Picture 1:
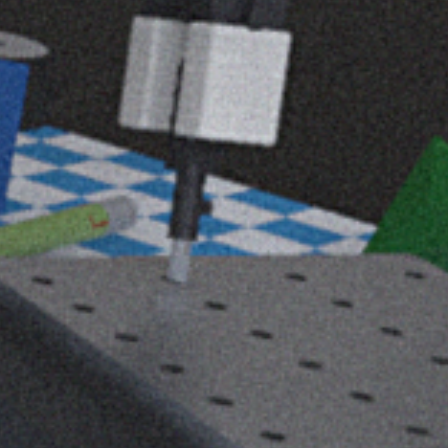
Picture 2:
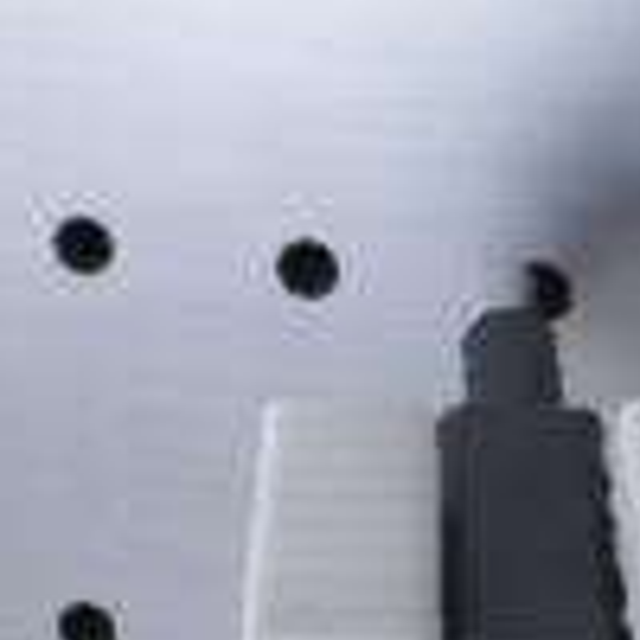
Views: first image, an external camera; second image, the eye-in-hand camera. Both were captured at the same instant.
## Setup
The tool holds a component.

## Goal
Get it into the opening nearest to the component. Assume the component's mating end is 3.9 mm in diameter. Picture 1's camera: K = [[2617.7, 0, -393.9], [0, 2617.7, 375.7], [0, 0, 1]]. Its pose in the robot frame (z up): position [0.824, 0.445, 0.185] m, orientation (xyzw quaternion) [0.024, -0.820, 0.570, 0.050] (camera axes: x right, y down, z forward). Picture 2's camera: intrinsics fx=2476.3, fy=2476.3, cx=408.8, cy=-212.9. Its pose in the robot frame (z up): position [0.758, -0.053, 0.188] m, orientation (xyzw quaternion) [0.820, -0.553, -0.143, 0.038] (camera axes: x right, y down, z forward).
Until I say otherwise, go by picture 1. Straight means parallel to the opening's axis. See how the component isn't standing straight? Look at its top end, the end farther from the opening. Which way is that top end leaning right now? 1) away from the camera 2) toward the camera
1
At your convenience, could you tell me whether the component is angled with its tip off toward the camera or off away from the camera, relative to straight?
Toward
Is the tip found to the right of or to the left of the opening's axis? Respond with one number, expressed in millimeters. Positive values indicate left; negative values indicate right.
-1
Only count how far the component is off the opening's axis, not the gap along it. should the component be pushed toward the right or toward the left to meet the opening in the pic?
toward the left
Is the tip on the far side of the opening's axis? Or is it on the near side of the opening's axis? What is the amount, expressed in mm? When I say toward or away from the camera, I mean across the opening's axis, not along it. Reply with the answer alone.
2 mm to the near side
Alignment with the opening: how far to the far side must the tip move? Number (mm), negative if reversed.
+2
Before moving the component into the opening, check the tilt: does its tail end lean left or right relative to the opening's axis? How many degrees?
3° left
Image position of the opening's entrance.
(171, 278)
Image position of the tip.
(176, 280)
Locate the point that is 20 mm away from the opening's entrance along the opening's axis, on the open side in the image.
(189, 184)
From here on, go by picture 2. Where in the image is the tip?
(505, 286)
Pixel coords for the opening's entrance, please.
(540, 293)
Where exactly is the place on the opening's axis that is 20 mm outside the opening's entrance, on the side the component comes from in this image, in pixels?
(493, 431)
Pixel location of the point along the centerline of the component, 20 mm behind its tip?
(517, 451)
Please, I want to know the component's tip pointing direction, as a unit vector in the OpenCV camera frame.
[0.00, -0.30, 0.95]
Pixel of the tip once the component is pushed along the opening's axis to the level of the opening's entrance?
(506, 283)
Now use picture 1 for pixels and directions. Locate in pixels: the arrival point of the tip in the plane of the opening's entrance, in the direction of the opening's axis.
(175, 282)
